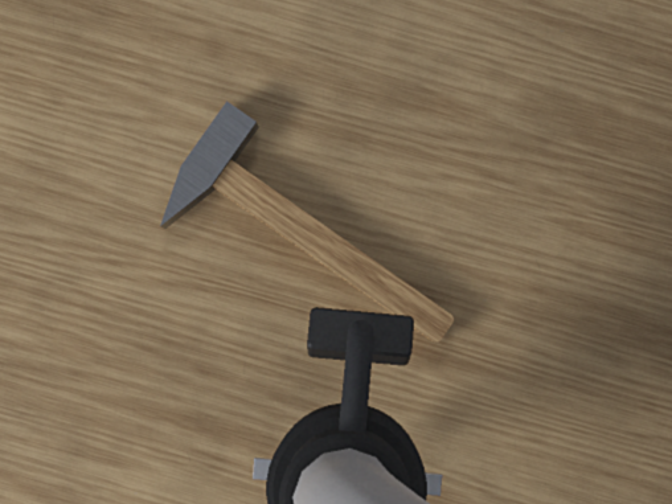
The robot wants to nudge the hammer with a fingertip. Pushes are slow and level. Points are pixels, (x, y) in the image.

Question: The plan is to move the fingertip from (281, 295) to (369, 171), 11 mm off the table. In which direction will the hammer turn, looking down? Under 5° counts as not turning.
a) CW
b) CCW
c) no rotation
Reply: b
